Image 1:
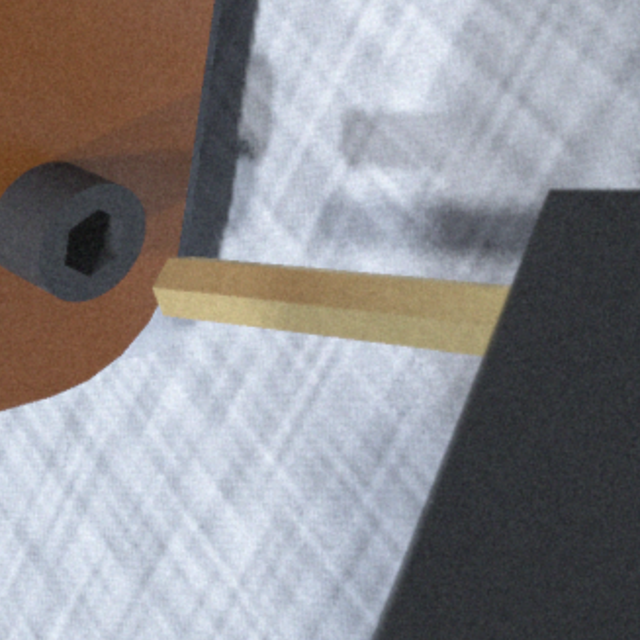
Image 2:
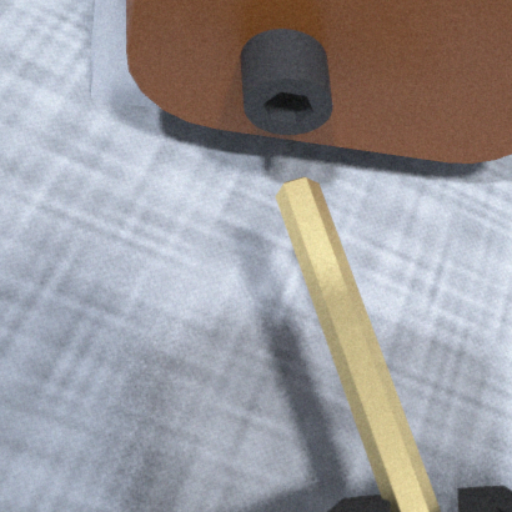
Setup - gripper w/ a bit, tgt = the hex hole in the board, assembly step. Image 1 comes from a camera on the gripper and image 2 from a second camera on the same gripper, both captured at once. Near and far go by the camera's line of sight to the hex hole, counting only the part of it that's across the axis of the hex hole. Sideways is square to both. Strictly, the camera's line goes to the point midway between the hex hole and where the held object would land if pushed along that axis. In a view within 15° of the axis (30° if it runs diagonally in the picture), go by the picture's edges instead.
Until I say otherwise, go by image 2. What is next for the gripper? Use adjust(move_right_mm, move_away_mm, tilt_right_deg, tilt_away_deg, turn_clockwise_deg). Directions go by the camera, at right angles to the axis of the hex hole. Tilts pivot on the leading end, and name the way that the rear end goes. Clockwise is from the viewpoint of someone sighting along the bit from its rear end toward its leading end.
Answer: adjust(-0.1, 0.2, -13, -5, 22)
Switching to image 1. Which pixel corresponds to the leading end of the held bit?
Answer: (176,285)
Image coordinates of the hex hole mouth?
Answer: (94,242)
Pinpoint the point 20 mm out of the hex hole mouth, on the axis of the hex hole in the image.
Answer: (270,329)
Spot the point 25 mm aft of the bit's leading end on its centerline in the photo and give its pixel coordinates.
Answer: (441,314)
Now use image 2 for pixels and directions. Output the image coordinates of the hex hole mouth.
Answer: (288,108)
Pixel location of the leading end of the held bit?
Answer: (296,187)
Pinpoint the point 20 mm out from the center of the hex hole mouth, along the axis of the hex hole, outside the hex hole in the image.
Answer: (303,273)
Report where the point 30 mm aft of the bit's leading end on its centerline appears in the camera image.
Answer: (395,461)
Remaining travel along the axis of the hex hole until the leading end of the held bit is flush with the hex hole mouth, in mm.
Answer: 10.2 mm
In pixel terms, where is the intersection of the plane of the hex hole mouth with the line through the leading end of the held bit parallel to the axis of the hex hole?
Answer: (289,106)
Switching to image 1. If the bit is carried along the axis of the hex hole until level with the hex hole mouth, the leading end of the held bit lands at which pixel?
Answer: (91,243)
